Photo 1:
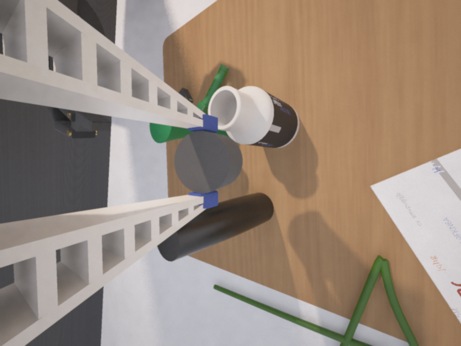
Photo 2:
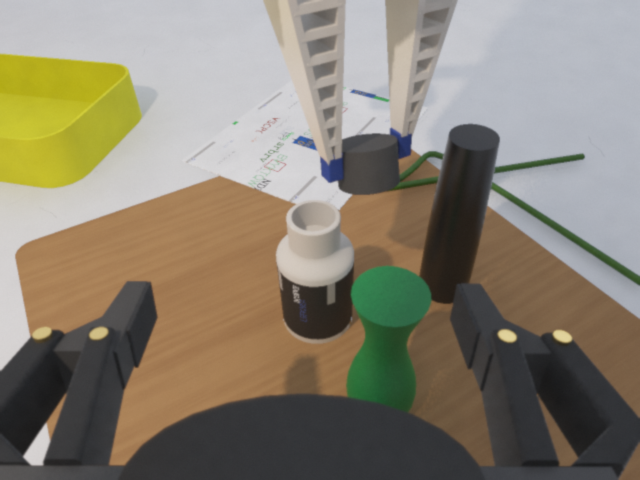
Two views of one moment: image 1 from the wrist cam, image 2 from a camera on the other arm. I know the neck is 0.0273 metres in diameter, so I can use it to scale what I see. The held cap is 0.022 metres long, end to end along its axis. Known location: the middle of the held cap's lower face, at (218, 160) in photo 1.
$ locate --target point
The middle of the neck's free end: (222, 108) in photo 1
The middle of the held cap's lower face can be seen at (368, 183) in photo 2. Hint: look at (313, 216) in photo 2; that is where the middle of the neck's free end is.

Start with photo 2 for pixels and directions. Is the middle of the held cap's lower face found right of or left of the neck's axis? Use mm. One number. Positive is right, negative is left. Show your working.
Leading end at (368, 183), neck at (313, 216)
Gap along the axis ≈ 6.6 mm
Pushed straight on, it lands at (368, 193)
Its miss has a component of 54.6 px right
Scale that way ≈ 1.95 px/mm
Offset = 54.6 / 1.95 = 28.0 mm
Answer: +28.0
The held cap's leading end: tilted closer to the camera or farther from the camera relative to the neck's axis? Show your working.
Leading end at (368, 183)
20 mm back along its center line: (365, 146)
If it were straight, that would be at (370, 150)
The difference has a component of 6.4 px farther from the camera
At about 1.13 px/mm, that's 6.4 / 1.13 = 5.7 mm
Its back end leans asin(5.7 / 20) = 17° that way, so its leading end points closer to the camera
Answer: closer
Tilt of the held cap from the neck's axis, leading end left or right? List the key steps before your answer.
Leading end at (368, 183)
20 mm back along its center line: (365, 146)
If it were straight, that would be at (370, 150)
The difference has a component of 4.8 px left
At about 2.03 px/mm, that's 4.8 / 2.03 = 2.4 mm
Its back end leans asin(2.4 / 20) = 7° that way, so its leading end points right
Answer: right
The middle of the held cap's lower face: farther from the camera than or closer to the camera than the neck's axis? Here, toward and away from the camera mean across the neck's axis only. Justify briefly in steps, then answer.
Photo 2: leading end at (368, 183), neck at (313, 216)
Photo 1: leading end at (218, 160), neck at (222, 108)
Let g be the gap along the axis, d the offset away from photo 2's camera, and s the offset to the right in photo 2
s ≈ 28.0 mm
In photo 2 it looks 15.7 mm out along the axis: 0.76 g + 0.65 d - 0.05 s = 15.7
In photo 1 it looks -6.0 mm out along the axis: 0.68 g - 0.73 d + 0.1 s = -6.0
Solving: g = 6.8 mm, d = 18.4 mm
Answer: farther
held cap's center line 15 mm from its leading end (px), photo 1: (206, 161)
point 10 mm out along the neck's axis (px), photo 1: (211, 104)
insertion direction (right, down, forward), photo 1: [0.62, -0.03, 0.78]
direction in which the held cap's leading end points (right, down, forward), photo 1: [0.35, -0.08, 0.93]
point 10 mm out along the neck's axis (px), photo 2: (312, 200)
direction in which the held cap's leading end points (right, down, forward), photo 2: [0.14, 0.89, 0.43]
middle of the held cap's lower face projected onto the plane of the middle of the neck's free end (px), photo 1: (224, 160)
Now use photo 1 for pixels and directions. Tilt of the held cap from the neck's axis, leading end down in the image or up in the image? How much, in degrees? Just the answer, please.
1° down
